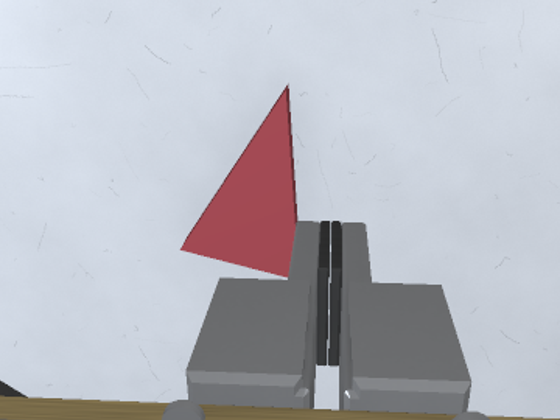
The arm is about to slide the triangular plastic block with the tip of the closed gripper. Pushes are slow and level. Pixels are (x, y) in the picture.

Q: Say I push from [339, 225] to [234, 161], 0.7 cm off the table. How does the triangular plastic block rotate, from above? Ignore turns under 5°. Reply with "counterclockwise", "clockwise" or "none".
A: counterclockwise
